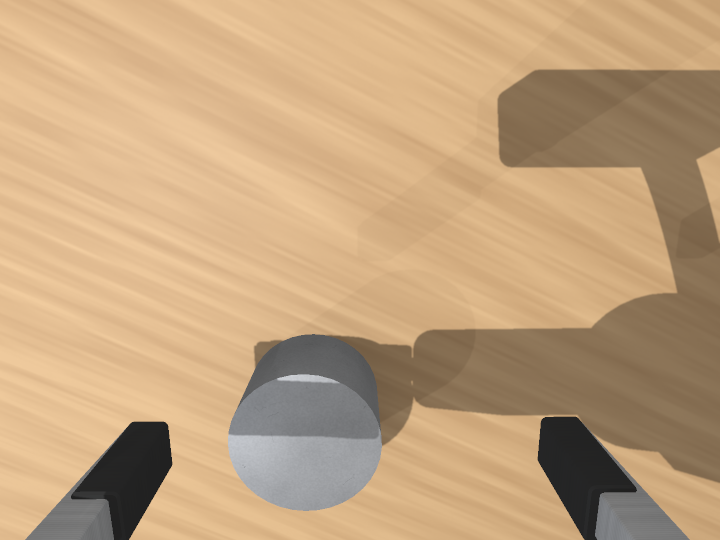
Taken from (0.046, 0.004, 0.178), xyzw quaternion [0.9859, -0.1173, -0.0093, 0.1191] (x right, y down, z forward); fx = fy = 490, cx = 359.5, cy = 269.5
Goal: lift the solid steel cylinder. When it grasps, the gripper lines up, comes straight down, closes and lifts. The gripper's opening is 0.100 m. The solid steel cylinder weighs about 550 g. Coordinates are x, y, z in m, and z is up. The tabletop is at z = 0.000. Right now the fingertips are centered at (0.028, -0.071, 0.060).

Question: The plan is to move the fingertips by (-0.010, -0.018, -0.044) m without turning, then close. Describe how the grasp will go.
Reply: It's held firmly, and lifts cleanly.

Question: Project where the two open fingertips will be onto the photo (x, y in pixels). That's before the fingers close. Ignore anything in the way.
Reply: (205, 422) and (477, 418)

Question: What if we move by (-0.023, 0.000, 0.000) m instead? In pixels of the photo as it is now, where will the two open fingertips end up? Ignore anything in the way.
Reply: (91, 461) and (456, 457)

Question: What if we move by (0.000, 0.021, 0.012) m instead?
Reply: (124, 396) and (543, 392)

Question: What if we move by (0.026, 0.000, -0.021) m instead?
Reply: (276, 386) and (597, 383)

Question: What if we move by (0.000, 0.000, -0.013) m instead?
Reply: (186, 419) and (523, 415)
